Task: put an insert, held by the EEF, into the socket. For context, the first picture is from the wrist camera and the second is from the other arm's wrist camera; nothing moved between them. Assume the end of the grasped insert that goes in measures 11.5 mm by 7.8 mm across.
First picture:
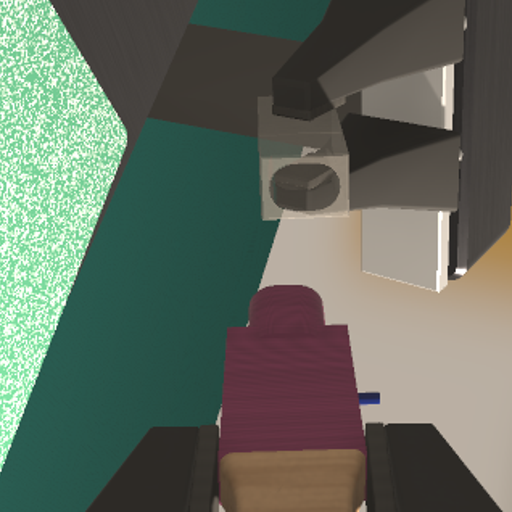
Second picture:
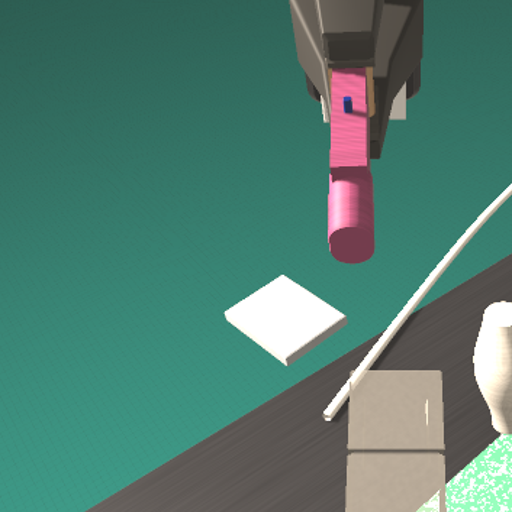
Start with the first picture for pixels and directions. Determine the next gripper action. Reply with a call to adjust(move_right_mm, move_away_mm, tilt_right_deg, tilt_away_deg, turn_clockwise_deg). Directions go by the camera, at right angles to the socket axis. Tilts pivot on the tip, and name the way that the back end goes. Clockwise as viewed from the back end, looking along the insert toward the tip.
adjust(5.2, -7.2, 1, -2, -1)
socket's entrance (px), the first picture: (304, 187)
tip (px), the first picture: (286, 305)
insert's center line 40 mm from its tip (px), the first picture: (293, 491)
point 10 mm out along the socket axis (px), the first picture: (307, 209)
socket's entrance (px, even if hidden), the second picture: (395, 393)
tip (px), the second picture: (351, 245)
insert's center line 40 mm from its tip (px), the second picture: (351, 82)
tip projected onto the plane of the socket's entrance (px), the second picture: (345, 406)
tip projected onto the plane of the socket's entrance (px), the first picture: (280, 226)
